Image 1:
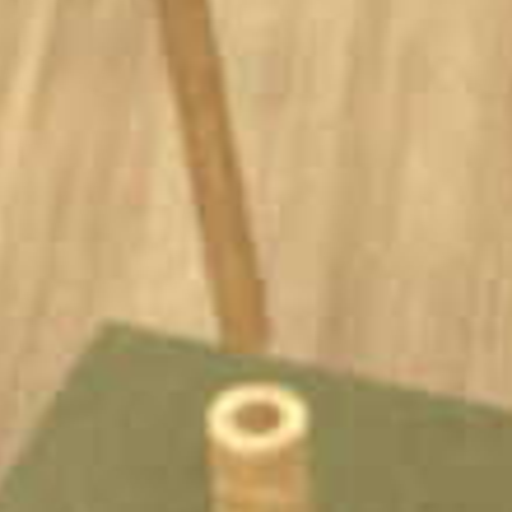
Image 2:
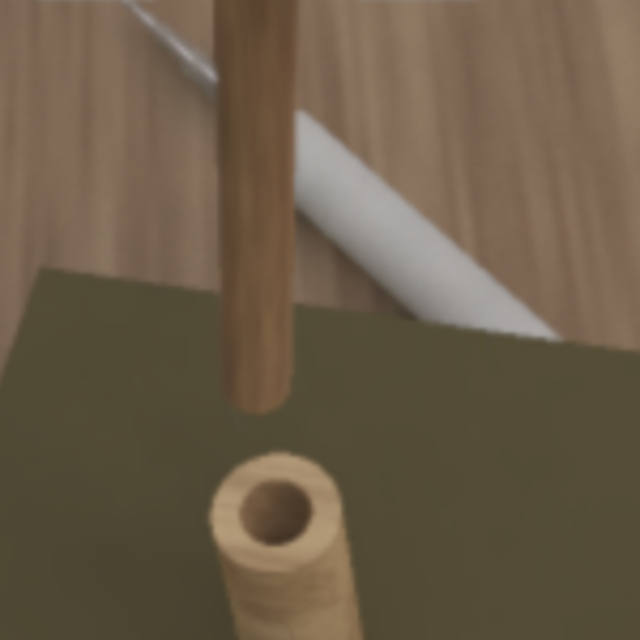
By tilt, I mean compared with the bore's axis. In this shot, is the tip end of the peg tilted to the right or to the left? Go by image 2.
It's tilted to the left.
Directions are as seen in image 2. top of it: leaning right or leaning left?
right
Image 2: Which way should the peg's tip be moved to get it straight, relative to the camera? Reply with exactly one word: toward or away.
toward
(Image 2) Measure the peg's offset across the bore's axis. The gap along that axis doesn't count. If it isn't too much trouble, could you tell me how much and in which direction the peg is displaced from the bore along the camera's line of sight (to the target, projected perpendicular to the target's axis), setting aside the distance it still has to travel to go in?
3 mm away from the camera
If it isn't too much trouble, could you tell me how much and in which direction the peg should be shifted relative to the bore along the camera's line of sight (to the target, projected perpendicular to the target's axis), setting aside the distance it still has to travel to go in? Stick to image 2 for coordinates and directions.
3 mm toward the camera
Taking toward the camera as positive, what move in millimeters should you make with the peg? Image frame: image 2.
3 mm
